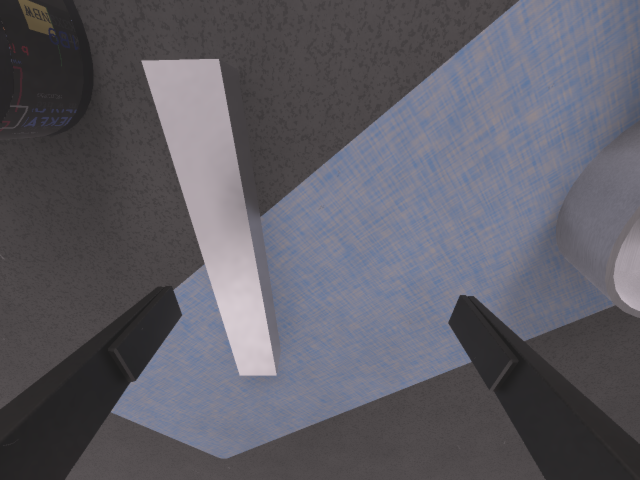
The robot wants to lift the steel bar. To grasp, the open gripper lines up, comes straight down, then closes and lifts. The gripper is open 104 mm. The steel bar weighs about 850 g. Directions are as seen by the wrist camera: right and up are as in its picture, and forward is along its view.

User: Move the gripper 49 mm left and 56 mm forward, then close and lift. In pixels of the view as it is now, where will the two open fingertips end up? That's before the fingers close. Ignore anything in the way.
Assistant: (154, 277) and (321, 282)

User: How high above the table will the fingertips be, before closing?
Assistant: 10 mm

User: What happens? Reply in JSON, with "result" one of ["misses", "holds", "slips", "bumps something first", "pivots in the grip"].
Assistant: {"result": "holds"}

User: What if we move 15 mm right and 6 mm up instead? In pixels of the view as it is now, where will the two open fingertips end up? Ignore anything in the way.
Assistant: (218, 283) and (492, 291)

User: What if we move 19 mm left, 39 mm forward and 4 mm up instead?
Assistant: (187, 273) and (376, 279)

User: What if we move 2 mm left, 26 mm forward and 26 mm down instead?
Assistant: (206, 338) and (416, 344)

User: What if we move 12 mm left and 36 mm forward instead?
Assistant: (197, 282) and (391, 288)

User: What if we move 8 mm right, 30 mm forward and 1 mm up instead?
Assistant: (231, 282) and (433, 288)

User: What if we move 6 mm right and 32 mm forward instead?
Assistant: (228, 283) and (427, 290)

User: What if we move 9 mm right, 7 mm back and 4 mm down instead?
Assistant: (191, 318) and (491, 327)

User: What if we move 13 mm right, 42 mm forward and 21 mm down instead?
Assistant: (249, 318) and (433, 323)
